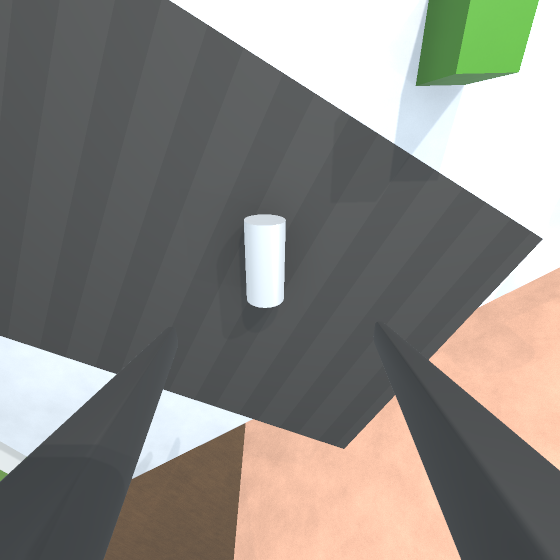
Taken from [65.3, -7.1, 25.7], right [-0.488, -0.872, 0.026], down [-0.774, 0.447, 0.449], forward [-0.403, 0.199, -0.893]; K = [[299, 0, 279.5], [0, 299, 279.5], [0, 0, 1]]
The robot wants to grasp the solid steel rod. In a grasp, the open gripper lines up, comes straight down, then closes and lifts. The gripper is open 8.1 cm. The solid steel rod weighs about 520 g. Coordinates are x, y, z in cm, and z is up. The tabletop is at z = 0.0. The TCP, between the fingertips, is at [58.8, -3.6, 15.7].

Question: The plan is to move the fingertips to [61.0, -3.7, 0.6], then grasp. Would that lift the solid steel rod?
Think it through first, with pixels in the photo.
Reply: Open fingertips: [213, 203] and [310, 202]
Their height above the table: 0.6 cm
Way in: clear.
Between the pads: nothing. They close 0.6 cm to the side of it.
Answer: No.
